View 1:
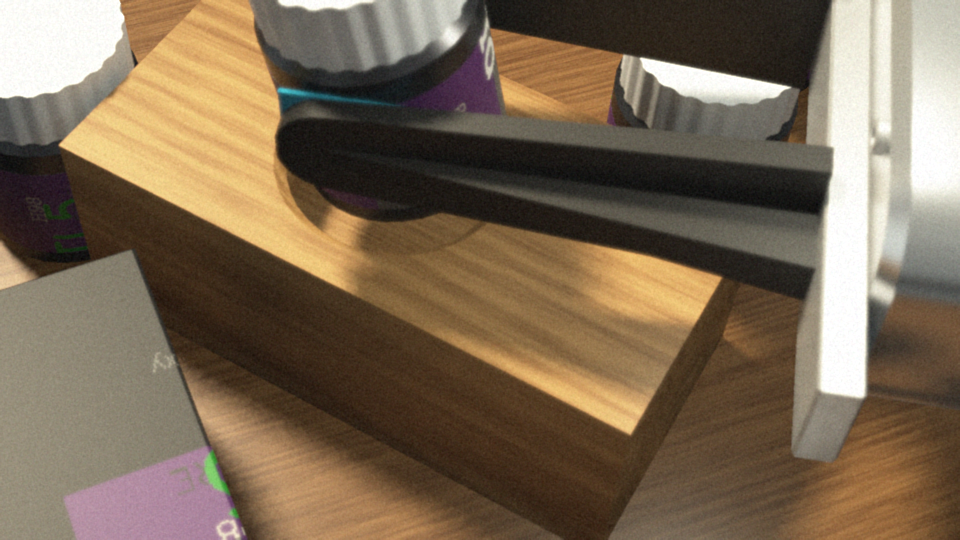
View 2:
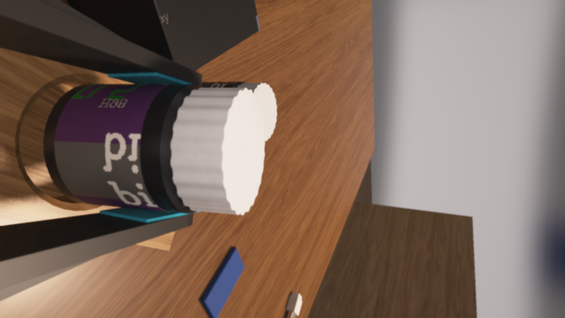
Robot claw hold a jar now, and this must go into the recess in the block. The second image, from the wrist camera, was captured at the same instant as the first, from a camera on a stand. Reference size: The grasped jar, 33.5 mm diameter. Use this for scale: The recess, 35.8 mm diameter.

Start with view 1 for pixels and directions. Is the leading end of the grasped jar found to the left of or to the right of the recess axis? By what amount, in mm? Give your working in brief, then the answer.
Leading end at (408, 147), recess at (394, 158)
Gap along the axis ≈ 3.0 mm
Pushed straight in, it lands at (408, 159)
Its miss has a component of 13.6 px to the right
Scale that way ≈ 6.09 px/mm
Offset = 13.6 / 6.09 = 2.2 mm
Final answer: right, 2.2 mm

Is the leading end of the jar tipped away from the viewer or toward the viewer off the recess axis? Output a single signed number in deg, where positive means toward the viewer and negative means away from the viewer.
1

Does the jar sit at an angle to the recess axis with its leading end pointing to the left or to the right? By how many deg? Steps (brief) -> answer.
Leading end at (408, 147)
30 mm back along its center line: (370, 15)
If it were straight, that would be at (410, 15)
The difference has a component of 39.8 px to the left
At about 6.84 px/mm, that's 39.8 / 6.84 = 5.8 mm
Its tail end leans asin(5.8 / 30) = 11° that way, so its leading end points to the right
Final answer: right, 11°

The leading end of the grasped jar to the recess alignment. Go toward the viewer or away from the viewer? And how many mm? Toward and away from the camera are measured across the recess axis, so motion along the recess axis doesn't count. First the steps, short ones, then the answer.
View 1: leading end at (408, 147), recess at (394, 158)
View 2: leading end at (90, 144), recess at (90, 143)
Let g be the gap along the axis, d the offset away from view 1's camera, and s the offset to the right in view 1
s ≈ 2.2 mm
In view 1 it looks 1.7 mm out along the axis: 0.64 g + 0.77 d - 0.01 s = 1.7
In view 2 it looks 0.2 mm across the axis (down is positive): 0.98 d + 0.22 s = 0.2
Solving: g = 3.0 mm, d = -0.3 mm
Final answer: away, 0.3 mm
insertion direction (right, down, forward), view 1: [-0.05, 0.58, 0.81]
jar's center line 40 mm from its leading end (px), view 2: (221, 150)
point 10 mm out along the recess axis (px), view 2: (114, 145)
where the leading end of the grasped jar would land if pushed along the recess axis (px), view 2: (83, 143)
